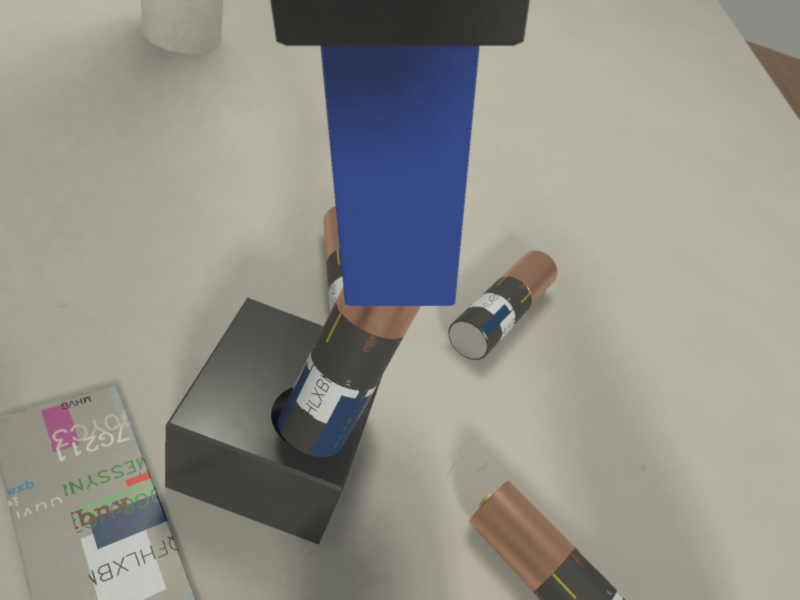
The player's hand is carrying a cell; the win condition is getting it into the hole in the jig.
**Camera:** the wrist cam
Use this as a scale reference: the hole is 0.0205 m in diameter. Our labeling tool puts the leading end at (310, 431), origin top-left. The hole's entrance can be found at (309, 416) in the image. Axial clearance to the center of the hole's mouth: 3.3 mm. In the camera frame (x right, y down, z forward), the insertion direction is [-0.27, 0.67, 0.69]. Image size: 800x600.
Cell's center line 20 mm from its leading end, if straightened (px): (324, 388)
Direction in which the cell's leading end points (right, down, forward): [-0.44, 0.81, 0.39]
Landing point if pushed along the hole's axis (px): (308, 438)
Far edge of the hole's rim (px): (318, 386)
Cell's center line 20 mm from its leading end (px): (341, 373)
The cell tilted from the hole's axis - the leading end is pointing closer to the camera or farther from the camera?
Closer
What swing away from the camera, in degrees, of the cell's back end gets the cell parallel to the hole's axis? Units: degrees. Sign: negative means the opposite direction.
-20.0
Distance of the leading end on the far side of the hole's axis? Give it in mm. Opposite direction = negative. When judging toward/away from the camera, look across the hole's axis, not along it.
-7
